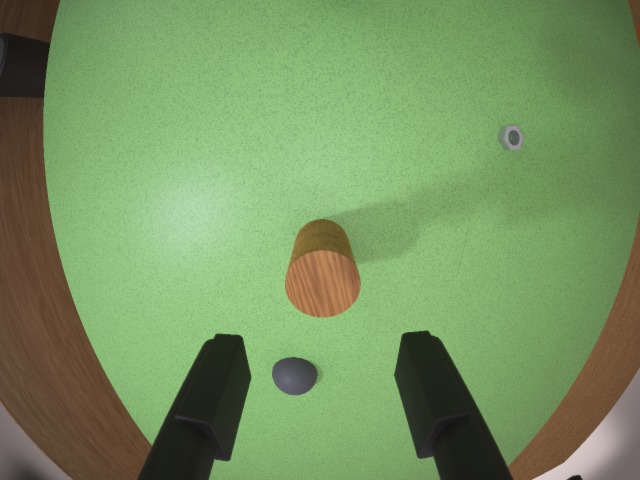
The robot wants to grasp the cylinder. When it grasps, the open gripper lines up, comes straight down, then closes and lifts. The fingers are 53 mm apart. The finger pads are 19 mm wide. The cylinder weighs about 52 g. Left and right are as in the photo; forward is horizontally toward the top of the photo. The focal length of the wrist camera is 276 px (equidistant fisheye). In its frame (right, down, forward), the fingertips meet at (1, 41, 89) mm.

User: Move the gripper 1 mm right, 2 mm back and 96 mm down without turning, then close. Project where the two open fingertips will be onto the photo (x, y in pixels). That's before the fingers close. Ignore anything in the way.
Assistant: (282, 261) and (362, 259)

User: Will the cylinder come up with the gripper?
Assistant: Yes

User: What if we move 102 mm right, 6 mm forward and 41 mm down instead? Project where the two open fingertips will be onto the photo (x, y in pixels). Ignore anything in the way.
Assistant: (468, 285) and (538, 278)

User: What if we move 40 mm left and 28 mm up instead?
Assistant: (117, 395) and (272, 424)
